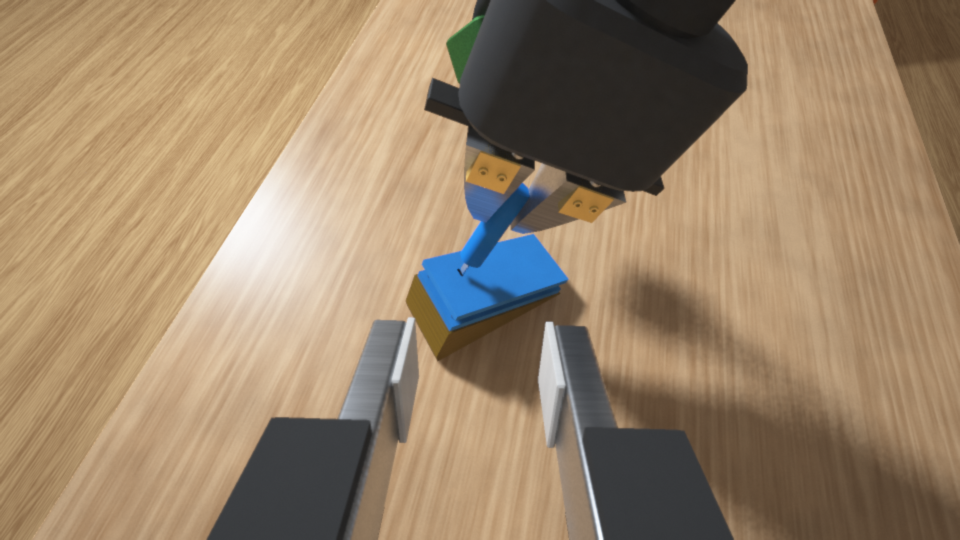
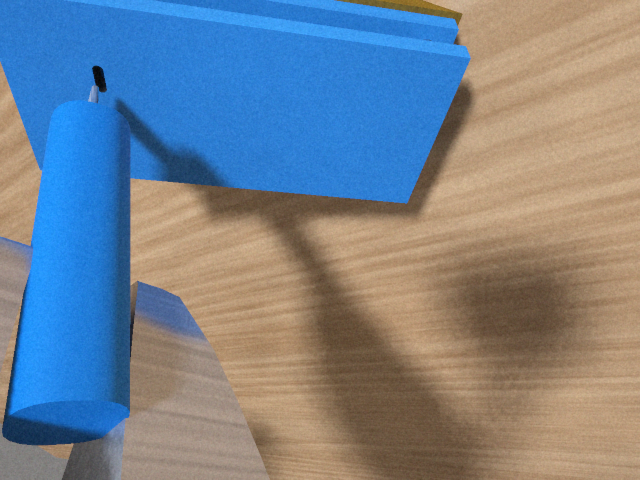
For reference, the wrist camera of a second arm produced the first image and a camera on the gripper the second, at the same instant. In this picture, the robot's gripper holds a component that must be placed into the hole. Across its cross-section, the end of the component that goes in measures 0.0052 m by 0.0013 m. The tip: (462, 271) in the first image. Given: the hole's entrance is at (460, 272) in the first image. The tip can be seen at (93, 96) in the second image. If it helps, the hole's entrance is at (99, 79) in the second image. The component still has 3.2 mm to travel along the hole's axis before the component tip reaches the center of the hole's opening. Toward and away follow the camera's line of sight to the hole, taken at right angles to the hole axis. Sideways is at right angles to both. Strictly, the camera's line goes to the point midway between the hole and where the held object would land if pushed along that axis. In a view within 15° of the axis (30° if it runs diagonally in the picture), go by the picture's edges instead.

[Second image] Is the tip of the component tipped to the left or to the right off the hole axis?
Left
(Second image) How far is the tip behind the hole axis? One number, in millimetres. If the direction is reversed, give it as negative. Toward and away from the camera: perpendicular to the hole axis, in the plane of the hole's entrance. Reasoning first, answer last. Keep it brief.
The second image: tip at (93, 96), hole at (99, 79)
The first image: tip at (462, 271), hole at (460, 272)
Let g be the gap along the axis, d the offset away from the second image's camera, and s the offset to the right in the second image
s ≈ 0.1 mm
In the second image it looks 3.4 mm out along the axis: 0.62 g + 0.78 d = 3.4
In the first image it looks 1.1 mm out along the axis: 0.68 g - 0.67 d + 0.29 s = 1.1
Solving: g = 3.3 mm, d = 1.7 mm
Answer: 1.7
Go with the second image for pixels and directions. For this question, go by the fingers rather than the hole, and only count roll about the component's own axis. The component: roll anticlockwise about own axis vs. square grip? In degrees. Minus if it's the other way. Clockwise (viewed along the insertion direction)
12
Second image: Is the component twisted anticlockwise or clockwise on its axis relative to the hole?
Clockwise
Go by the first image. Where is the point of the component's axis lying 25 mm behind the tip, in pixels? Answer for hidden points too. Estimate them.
(483, 240)
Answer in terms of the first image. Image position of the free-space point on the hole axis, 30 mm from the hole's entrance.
(476, 237)
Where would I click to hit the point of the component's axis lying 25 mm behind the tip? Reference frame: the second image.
(85, 190)
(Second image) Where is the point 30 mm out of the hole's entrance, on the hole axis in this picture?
(51, 192)
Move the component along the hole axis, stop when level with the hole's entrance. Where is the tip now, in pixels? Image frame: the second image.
(97, 86)
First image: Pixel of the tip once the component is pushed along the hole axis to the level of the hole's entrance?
(460, 274)
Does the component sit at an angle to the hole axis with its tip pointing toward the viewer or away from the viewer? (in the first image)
Toward
